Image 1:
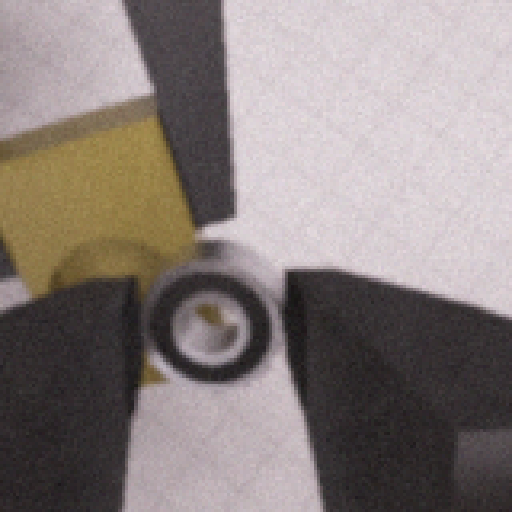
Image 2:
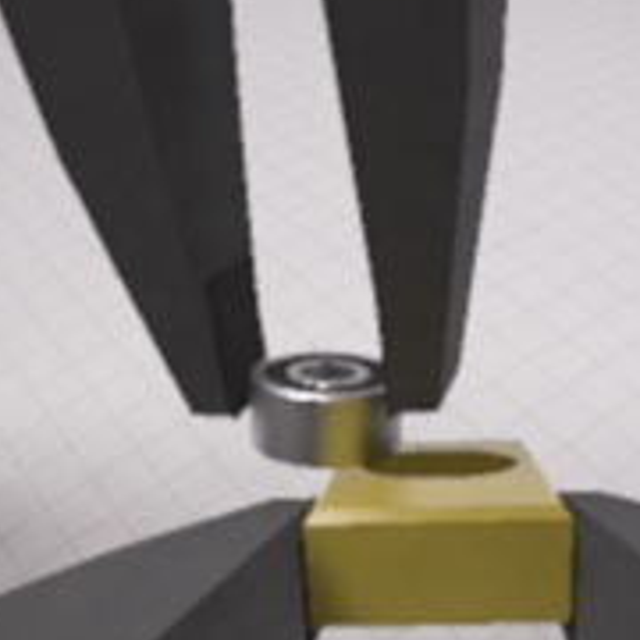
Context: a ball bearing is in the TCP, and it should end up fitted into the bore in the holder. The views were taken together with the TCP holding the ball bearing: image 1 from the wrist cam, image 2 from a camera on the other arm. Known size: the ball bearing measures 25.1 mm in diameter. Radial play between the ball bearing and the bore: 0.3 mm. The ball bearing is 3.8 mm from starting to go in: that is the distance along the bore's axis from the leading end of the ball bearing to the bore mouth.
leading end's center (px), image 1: [218, 303]
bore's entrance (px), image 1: [115, 297]
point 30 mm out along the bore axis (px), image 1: [101, 399]
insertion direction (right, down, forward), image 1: [0.00, -0.60, 0.80]
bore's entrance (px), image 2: [439, 462]
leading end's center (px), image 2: [326, 439]
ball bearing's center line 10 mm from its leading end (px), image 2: [327, 382]
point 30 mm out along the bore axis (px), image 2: [435, 277]
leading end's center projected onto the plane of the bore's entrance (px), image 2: [327, 461]
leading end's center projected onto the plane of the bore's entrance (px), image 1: [217, 292]
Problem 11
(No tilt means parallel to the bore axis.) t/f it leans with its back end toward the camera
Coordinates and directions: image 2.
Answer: true
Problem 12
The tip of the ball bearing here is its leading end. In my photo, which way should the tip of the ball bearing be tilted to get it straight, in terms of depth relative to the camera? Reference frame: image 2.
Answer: Toward the camera
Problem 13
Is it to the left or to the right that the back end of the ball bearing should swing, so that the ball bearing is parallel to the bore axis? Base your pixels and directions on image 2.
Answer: left
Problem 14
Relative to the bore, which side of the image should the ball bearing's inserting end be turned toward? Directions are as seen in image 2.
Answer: Right
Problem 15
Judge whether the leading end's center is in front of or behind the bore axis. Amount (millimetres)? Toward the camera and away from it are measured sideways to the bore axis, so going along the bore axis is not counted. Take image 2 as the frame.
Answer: behind, 5.5 mm
